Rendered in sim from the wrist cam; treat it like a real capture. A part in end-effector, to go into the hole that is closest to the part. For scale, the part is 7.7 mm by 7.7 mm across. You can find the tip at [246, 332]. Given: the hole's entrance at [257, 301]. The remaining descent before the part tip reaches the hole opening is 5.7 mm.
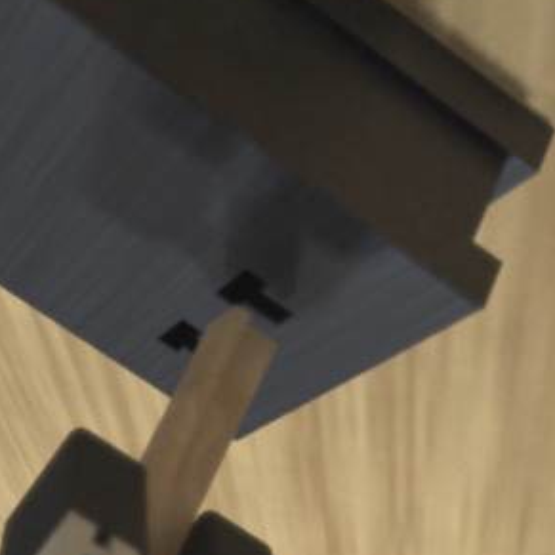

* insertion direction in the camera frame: [0.42, -0.81, 0.41]
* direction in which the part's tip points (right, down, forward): [0.42, -0.81, 0.41]
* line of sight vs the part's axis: 59°
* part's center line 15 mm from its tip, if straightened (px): [199, 429]
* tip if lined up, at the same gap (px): [240, 336]
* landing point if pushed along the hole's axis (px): [264, 297]

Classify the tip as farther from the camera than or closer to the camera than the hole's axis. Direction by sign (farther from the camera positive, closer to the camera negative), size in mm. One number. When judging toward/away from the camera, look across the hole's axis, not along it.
-1.6

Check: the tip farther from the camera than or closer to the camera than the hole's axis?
closer

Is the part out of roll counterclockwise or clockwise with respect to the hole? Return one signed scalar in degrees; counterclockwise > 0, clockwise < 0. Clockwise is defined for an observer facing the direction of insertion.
0

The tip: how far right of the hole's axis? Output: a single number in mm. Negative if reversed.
0.5

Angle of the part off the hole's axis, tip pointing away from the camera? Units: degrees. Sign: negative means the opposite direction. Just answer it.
0
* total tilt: 0°
